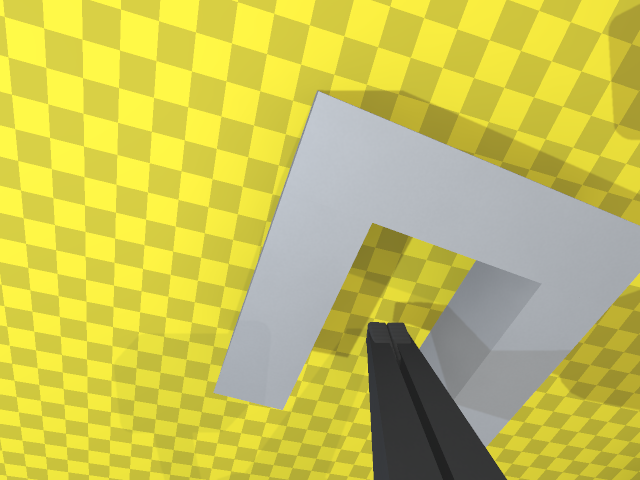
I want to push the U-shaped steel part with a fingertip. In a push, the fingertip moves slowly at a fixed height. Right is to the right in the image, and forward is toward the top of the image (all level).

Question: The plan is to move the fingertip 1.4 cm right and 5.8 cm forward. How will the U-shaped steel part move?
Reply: It slides along with almost no turn.
